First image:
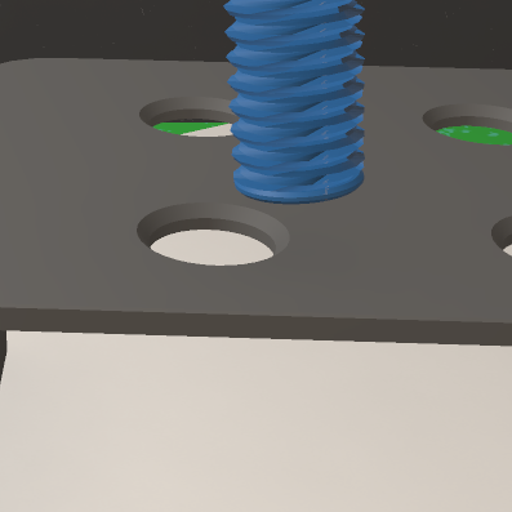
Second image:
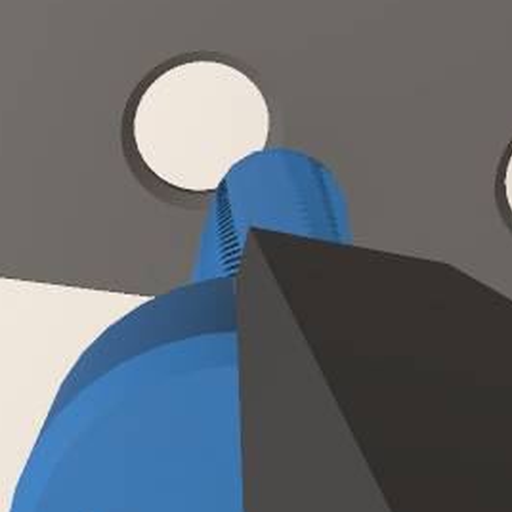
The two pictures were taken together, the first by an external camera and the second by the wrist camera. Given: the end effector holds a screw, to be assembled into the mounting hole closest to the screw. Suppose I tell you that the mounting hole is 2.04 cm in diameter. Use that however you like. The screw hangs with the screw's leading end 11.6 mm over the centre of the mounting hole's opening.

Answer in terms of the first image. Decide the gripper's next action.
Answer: Swing the screw's tail end 7 deg right and 3 deg to the near side, pivoting on its leading end. Shift the screw 12.6 mm left and 6.3 mm to the far side. Then guide it straight in.
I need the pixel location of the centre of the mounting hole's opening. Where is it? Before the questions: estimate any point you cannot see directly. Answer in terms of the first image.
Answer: [212, 232]
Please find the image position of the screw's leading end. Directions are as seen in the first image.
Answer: [298, 184]
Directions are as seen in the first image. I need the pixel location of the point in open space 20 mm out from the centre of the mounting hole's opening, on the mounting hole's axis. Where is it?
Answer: [220, 112]
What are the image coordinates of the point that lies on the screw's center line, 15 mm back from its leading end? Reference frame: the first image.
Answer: [296, 86]
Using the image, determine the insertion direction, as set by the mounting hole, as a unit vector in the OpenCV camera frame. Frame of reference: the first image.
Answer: [-0.02, 0.88, 0.47]
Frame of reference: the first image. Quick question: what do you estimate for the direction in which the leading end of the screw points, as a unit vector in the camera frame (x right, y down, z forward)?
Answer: [0.09, 0.91, 0.40]
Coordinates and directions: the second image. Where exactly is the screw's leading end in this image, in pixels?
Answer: [278, 213]
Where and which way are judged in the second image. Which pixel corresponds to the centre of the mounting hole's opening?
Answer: [202, 132]
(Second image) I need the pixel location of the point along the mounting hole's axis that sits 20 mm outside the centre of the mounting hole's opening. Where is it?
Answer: [207, 169]
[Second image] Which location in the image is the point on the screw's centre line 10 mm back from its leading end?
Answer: [276, 229]
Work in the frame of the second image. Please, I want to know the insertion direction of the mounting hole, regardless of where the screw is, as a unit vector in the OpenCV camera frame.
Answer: [0.05, -0.41, 0.91]
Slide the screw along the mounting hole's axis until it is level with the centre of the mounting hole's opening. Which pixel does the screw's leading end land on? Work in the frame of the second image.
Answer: [271, 190]
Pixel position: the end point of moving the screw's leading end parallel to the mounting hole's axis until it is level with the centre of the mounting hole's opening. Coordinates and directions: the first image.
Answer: [291, 254]
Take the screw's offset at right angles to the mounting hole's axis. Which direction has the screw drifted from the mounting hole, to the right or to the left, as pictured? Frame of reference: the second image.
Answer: It has drifted to the right.
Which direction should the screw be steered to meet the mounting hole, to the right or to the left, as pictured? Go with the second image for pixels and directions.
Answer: It should be steered to the left.
